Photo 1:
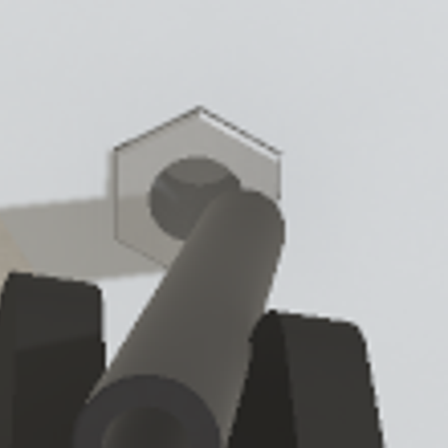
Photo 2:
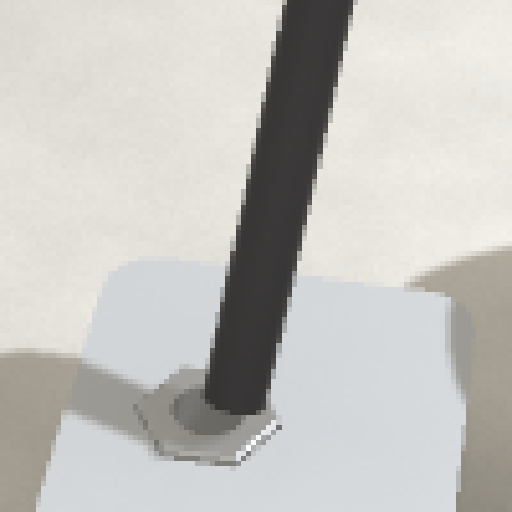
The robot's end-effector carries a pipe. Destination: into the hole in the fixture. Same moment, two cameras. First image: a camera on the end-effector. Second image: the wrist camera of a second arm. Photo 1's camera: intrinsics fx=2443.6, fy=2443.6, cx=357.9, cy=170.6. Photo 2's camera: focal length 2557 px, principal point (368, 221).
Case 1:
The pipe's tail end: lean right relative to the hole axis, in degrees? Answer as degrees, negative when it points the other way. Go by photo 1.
-3
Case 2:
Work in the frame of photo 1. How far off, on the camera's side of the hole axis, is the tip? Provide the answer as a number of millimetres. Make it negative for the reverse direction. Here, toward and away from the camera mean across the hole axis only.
-1
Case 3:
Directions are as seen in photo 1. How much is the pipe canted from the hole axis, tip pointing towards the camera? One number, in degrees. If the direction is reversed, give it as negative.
-19
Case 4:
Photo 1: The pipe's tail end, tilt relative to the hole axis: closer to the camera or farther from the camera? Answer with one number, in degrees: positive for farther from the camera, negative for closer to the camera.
-19
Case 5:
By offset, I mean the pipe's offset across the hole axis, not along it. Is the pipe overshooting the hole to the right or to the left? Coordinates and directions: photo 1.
right
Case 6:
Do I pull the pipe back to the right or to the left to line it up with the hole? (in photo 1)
left
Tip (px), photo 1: (242, 231)
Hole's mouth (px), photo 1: (196, 200)
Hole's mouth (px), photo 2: (208, 410)
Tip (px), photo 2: (234, 399)
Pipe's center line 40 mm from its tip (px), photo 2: (308, 52)
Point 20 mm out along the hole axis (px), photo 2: (214, 271)
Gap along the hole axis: 4 mm
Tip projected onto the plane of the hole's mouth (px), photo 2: (232, 429)
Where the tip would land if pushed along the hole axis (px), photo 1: (242, 208)
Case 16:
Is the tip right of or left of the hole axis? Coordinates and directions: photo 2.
Right
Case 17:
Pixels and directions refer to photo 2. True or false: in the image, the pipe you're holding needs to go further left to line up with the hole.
True
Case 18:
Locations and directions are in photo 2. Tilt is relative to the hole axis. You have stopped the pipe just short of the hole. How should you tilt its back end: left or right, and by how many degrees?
Left, 8°
